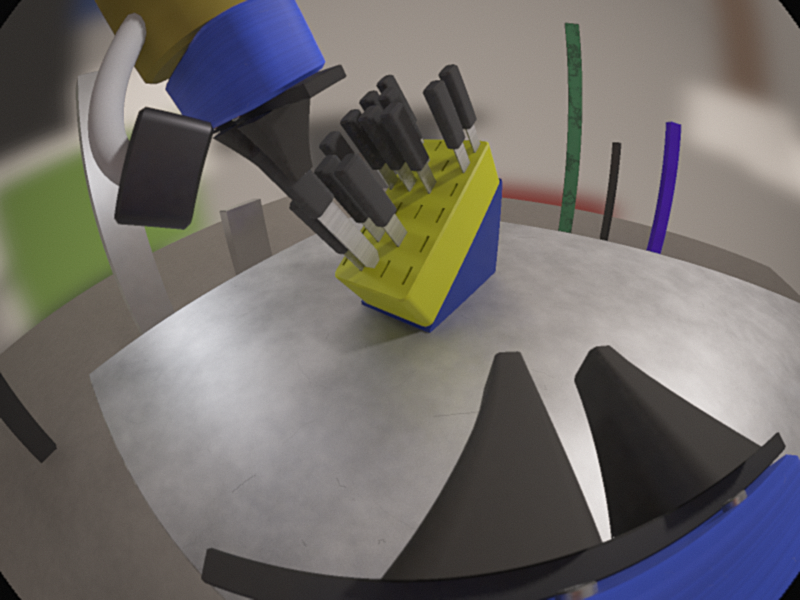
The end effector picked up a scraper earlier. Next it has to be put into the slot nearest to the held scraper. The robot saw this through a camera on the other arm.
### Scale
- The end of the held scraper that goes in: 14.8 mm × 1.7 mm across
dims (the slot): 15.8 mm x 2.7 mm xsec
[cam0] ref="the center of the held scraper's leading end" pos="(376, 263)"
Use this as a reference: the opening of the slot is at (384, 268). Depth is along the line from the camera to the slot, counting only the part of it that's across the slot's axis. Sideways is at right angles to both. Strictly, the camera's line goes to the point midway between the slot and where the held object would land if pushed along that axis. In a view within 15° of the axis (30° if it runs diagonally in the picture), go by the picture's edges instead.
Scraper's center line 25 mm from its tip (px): (359, 245)

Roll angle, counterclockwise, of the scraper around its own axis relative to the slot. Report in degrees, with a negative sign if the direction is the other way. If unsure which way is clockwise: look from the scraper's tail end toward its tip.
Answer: -1.8

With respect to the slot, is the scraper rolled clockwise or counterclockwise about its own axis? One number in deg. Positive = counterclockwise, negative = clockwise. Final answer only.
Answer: -1.8
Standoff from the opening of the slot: 0.0059 m
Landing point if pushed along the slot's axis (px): (380, 267)
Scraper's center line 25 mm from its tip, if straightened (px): (359, 245)
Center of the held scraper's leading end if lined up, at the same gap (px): (381, 265)
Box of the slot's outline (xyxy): [378, 260, 391, 277]

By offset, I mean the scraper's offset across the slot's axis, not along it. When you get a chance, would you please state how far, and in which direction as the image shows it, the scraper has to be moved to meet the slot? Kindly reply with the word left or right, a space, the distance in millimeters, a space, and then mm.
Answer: right 2.1 mm

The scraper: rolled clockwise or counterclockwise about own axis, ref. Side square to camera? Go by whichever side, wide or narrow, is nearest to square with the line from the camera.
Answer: Counterclockwise
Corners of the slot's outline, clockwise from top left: (388, 260), (391, 260), (381, 277), (378, 277)
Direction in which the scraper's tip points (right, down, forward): [0.43, 0.43, 0.80]

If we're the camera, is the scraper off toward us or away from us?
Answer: away from us

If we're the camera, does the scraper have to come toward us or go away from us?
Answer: toward us
